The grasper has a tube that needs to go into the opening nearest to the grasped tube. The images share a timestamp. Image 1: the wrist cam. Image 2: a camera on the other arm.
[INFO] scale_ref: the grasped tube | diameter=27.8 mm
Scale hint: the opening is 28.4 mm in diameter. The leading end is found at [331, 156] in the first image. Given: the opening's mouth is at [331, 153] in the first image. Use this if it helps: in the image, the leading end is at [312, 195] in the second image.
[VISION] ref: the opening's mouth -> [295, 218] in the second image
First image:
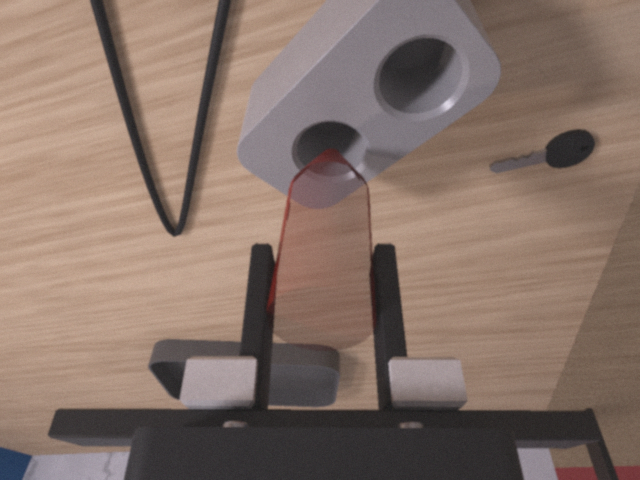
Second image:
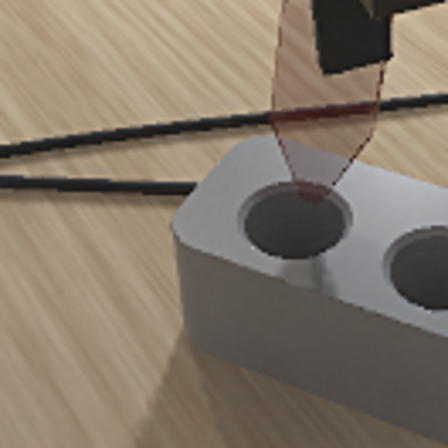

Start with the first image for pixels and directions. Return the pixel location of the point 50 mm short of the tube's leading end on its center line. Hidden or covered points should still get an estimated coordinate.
[325, 247]

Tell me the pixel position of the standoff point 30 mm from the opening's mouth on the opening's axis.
[330, 207]

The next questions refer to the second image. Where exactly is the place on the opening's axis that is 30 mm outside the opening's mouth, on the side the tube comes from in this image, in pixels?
[292, 135]

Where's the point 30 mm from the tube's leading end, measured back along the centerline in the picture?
[324, 106]

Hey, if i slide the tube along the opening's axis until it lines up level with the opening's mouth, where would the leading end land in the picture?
[312, 215]

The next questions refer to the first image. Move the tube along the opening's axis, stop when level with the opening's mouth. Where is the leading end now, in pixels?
[331, 143]

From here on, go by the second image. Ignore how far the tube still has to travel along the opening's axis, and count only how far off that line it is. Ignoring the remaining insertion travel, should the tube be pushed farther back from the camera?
No.

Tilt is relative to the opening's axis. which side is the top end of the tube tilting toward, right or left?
right

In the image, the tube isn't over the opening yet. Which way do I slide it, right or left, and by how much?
Left, 4.9 mm

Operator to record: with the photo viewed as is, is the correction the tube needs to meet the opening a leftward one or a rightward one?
Leftward

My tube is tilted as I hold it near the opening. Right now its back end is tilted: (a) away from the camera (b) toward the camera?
a

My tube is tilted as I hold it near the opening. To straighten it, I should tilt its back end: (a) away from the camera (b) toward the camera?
b
